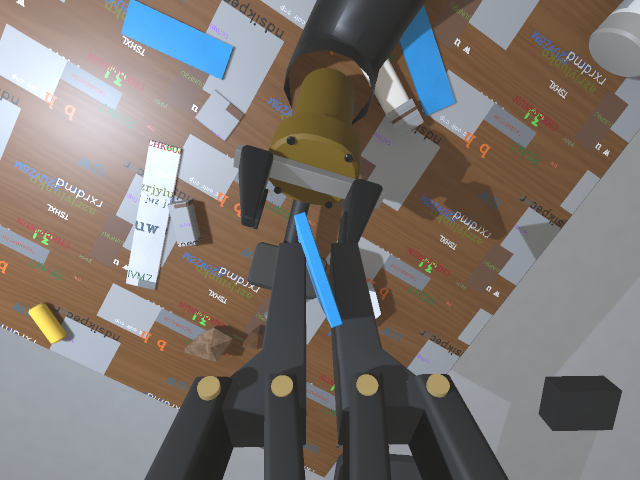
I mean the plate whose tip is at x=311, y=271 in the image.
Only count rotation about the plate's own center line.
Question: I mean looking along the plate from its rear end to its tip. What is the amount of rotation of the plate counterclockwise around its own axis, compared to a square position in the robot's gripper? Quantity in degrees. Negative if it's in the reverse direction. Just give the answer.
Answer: 19
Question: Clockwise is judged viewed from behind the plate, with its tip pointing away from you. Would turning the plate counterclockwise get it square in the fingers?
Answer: no
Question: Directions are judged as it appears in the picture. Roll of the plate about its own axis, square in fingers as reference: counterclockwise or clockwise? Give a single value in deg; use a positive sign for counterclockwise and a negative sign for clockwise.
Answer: 19
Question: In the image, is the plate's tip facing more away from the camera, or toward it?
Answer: away
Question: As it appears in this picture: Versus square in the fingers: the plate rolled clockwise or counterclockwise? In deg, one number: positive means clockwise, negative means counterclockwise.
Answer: -19
